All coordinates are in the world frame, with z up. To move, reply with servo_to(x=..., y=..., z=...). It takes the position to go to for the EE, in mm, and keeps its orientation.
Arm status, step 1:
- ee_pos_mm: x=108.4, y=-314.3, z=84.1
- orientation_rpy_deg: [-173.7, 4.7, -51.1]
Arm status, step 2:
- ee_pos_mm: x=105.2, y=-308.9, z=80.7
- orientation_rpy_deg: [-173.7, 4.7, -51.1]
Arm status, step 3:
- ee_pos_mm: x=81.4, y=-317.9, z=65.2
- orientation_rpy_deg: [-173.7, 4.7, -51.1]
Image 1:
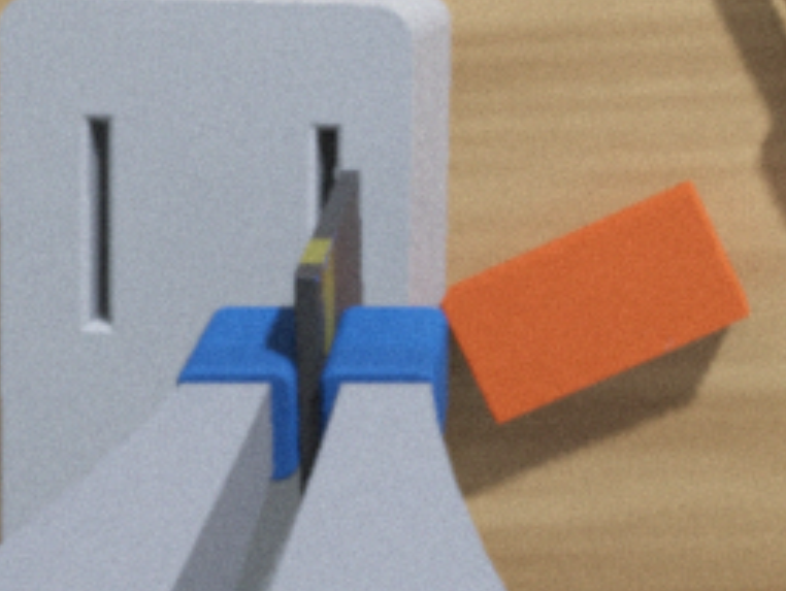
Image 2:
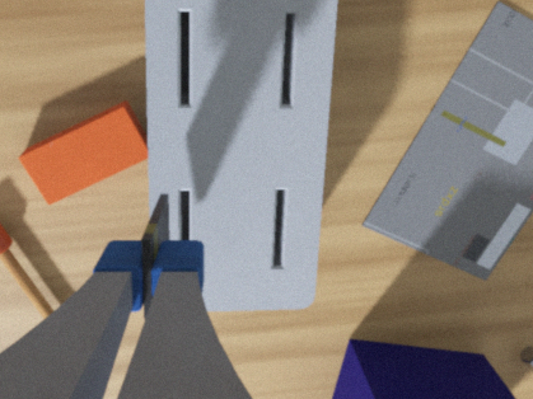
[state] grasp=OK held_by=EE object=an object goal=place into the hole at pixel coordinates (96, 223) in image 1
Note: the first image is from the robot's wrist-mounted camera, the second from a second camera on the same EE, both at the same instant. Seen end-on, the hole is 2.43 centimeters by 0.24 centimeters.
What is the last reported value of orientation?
[-173.7, 4.7, -51.1]
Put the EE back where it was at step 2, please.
servo_to(x=105.2, y=-308.9, z=80.7)
